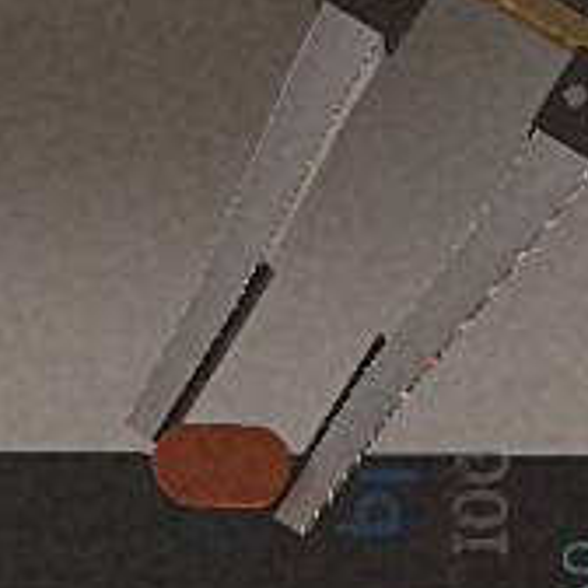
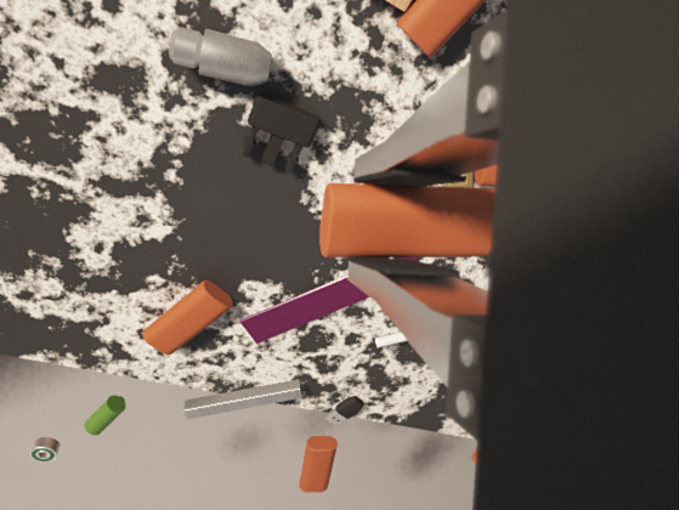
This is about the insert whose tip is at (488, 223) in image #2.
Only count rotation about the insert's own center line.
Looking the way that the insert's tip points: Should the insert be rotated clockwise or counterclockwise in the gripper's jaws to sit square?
Counterclockwise
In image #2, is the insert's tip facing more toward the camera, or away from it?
Away
